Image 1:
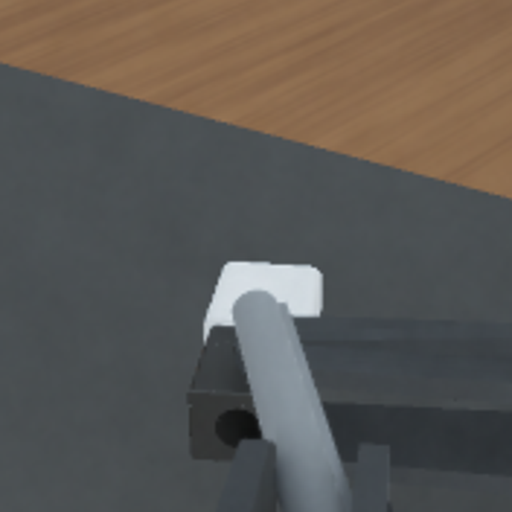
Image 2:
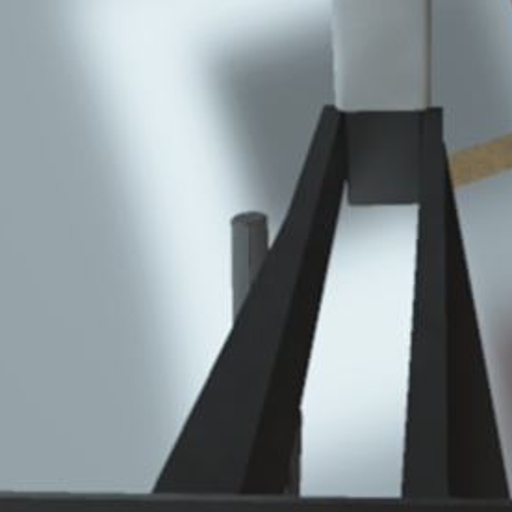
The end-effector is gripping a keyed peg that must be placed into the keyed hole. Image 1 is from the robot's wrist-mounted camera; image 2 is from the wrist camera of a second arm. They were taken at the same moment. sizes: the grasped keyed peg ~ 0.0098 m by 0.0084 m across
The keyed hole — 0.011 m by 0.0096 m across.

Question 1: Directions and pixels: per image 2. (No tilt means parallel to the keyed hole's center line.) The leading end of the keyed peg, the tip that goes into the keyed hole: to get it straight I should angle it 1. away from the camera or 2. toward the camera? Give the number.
2
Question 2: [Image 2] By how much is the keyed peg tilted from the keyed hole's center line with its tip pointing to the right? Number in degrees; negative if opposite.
3
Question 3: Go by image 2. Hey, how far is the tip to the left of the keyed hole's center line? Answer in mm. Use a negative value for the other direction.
31.7
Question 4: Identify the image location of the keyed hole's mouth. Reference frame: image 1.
(239, 429)
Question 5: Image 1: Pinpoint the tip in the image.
(254, 308)
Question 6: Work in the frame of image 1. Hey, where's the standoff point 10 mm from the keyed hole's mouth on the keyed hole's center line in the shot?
(230, 461)
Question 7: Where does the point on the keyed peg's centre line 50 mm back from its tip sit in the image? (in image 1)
(305, 484)
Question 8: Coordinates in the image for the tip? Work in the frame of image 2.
(249, 216)
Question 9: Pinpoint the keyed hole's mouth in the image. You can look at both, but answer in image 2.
(386, 182)
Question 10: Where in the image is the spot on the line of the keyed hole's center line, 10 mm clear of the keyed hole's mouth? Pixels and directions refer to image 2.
(387, 218)
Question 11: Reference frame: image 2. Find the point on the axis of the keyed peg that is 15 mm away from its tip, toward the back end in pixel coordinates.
(250, 280)
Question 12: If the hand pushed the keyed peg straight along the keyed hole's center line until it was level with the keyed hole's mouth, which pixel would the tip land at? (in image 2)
(247, 195)
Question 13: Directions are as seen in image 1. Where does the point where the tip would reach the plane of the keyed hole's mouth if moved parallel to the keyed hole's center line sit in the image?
(259, 292)
